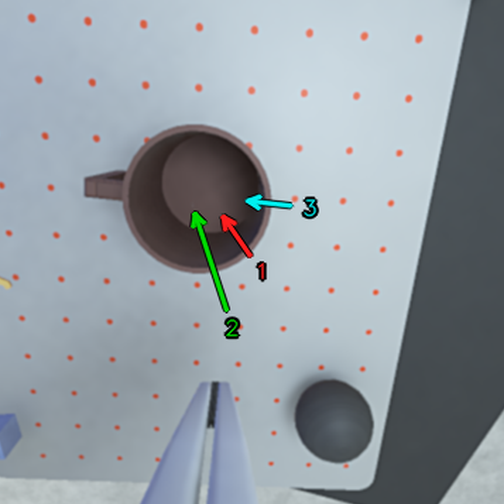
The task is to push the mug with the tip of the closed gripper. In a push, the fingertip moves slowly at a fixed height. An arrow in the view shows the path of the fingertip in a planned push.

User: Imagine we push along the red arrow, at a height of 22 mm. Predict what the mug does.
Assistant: It slides along with almost no turn.
